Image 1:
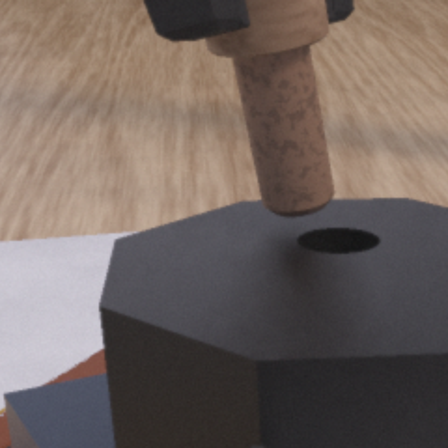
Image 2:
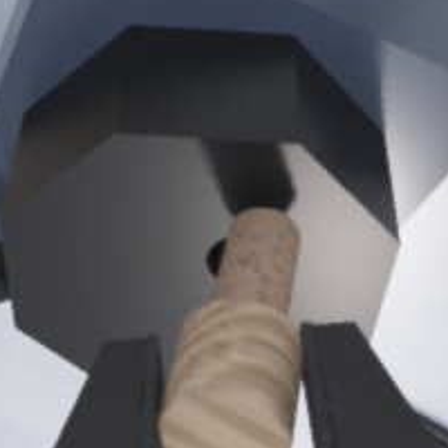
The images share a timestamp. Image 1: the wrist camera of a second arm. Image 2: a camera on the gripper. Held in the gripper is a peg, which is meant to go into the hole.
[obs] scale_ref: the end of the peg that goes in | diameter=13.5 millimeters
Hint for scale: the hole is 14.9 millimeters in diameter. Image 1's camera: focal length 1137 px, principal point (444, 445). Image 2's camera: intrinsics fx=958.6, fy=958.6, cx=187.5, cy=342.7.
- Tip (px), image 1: (300, 206)
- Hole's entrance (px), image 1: (338, 240)
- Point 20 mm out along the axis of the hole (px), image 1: (337, 127)
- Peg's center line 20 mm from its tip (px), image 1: (279, 98)
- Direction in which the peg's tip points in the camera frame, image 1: [0.11, 0.83, 0.54]
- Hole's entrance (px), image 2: (243, 261)
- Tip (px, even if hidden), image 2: (266, 230)
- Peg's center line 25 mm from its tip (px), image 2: (246, 323)
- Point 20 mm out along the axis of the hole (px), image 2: (243, 338)
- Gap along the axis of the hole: 3.1 mm
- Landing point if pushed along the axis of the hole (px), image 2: (265, 219)
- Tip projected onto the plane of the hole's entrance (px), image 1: (300, 223)
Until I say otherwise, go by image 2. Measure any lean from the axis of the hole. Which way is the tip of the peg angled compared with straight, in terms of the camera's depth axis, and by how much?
Away from the camera, 5°
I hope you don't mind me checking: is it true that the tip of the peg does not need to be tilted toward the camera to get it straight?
No
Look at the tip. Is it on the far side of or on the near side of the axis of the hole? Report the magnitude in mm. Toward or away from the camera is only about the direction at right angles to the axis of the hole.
11.4 mm to the near side
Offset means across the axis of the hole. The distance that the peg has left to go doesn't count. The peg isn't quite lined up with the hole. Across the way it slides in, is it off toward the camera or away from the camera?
toward
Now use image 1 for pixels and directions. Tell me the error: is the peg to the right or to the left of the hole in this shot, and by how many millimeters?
To the left, 6.8 millimeters
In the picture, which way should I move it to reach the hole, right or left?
right
